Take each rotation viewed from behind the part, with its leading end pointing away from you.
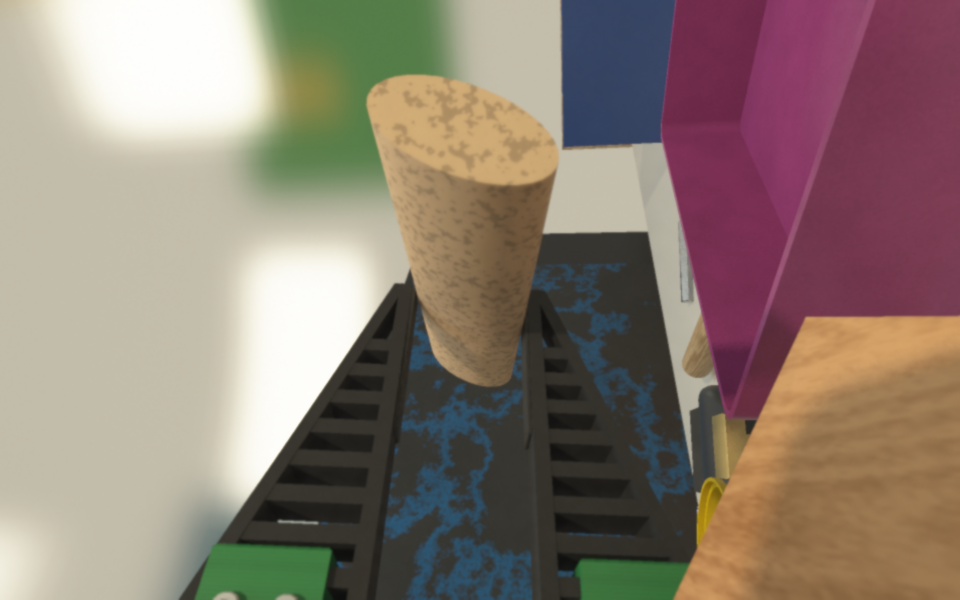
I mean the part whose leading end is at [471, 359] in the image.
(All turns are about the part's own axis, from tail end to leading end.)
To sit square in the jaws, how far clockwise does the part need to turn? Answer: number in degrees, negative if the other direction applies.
-25
